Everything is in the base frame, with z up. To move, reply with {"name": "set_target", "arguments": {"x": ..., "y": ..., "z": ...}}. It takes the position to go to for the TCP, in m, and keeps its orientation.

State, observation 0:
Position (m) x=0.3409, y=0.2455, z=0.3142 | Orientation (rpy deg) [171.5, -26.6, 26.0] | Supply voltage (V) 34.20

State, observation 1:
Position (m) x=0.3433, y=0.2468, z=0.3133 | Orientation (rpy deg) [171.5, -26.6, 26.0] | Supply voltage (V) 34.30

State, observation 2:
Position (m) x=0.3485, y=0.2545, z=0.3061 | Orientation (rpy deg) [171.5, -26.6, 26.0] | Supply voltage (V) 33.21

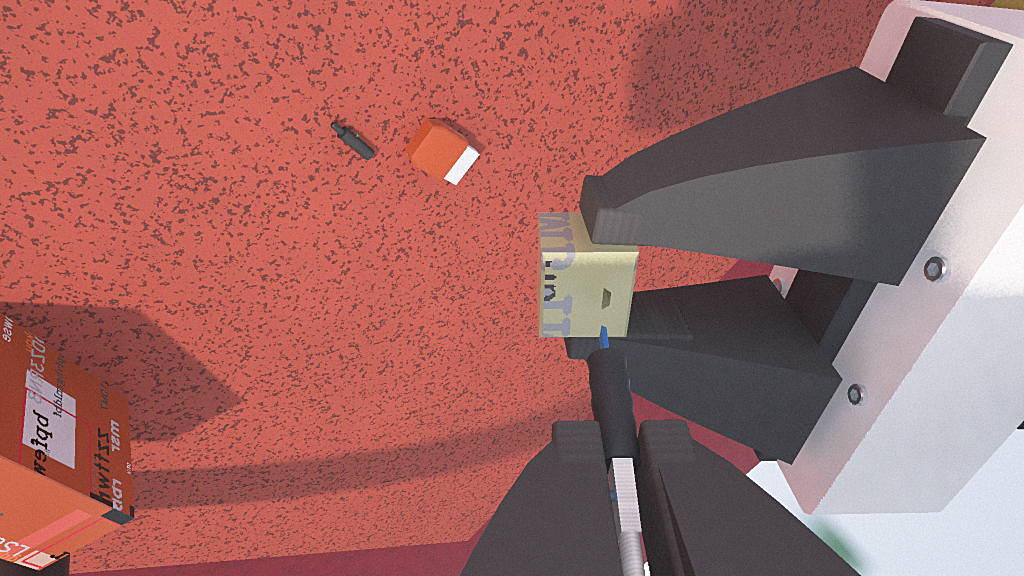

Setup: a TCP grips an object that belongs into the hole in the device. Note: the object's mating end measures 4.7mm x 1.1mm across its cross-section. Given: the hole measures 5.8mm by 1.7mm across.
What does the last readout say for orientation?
[171.5, -26.6, 26.0]
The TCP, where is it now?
x=0.3485, y=0.2545, z=0.3061
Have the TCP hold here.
{"name": "set_target", "arguments": {"x": 0.3485, "y": 0.2545, "z": 0.3061}}
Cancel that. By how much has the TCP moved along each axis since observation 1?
x=0.0052, y=0.0077, z=-0.0072
